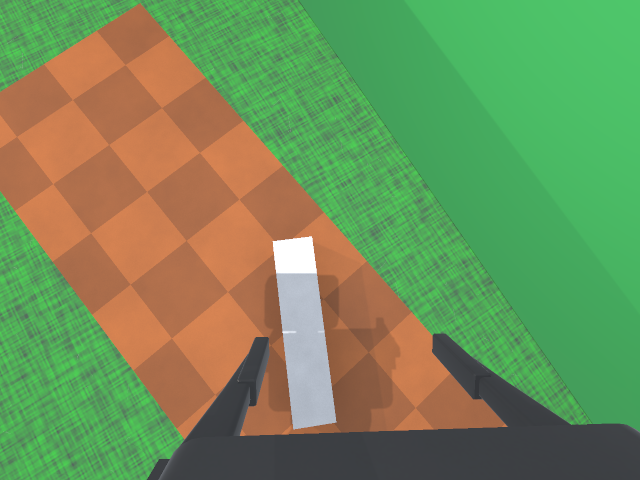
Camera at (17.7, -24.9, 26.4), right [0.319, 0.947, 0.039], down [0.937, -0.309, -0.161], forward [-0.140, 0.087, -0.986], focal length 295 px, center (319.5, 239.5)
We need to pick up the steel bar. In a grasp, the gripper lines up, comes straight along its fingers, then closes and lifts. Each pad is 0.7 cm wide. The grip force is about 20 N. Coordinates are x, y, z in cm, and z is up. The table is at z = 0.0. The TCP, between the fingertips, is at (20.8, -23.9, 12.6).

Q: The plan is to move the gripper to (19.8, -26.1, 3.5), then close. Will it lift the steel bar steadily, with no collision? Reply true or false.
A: false

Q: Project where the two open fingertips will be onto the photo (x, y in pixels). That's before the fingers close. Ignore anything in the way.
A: (253, 320) and (351, 319)

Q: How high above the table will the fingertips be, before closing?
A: 3.5 cm

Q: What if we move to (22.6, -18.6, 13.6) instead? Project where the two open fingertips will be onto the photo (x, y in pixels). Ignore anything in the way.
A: (400, 352) and (571, 348)

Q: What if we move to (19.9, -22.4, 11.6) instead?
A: (294, 315) and (444, 312)

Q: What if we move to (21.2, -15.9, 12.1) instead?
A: (432, 298) and (580, 296)

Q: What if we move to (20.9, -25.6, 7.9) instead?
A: (252, 343) and (374, 340)
